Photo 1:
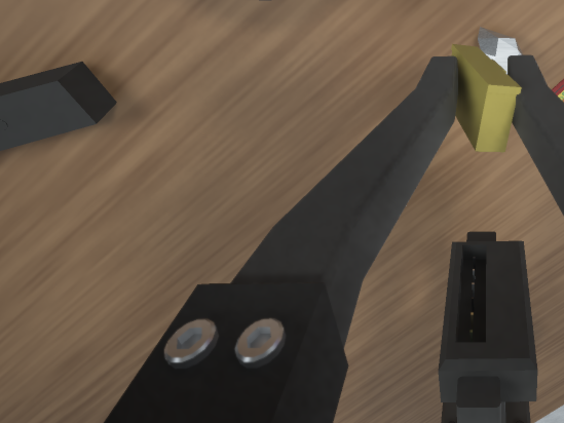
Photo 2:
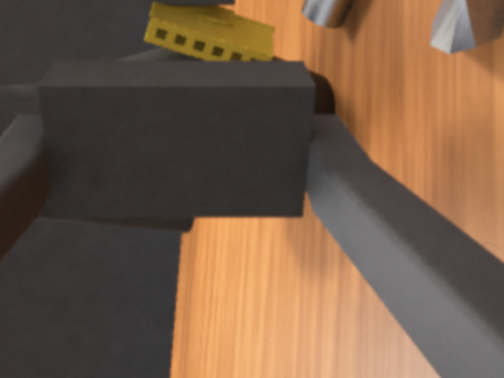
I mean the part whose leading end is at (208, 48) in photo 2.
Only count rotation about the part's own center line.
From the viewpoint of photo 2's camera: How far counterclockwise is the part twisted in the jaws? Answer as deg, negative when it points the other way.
-18
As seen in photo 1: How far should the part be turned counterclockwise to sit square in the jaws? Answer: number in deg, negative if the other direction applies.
-18
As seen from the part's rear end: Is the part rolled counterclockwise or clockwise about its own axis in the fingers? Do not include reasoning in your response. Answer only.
counterclockwise
